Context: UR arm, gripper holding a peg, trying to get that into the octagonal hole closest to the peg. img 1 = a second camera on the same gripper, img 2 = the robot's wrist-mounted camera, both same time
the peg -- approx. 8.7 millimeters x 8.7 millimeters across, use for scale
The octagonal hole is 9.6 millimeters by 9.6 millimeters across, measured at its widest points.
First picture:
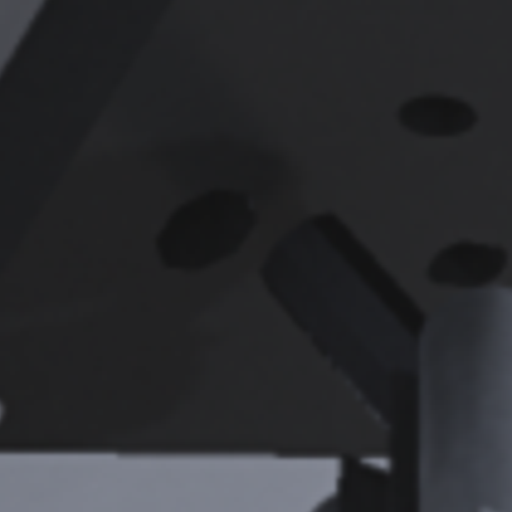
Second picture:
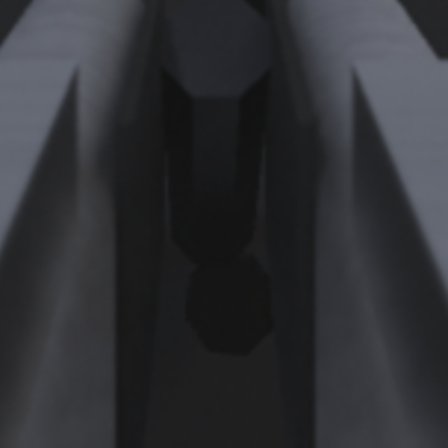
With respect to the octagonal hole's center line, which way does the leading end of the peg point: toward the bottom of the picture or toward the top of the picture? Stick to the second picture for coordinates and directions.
down
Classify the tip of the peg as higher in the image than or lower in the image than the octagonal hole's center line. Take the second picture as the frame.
higher
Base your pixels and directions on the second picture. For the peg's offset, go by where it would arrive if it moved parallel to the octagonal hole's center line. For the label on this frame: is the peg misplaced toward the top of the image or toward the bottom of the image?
Top
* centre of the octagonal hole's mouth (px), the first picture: (206, 230)
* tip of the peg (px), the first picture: (299, 249)
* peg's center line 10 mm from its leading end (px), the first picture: (365, 325)
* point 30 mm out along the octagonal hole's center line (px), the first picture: (342, 488)
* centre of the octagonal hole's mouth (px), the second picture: (230, 301)
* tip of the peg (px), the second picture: (212, 221)
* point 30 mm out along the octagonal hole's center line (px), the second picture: (236, 295)
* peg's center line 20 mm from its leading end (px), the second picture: (213, 141)
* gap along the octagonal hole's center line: 4.6 mm
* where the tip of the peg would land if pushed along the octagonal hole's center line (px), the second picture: (212, 225)
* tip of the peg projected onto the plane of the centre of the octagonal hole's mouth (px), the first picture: (280, 216)
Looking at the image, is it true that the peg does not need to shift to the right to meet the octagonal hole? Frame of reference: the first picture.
Yes
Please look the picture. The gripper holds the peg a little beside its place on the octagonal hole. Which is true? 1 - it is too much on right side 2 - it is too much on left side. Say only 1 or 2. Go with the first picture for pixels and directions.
1
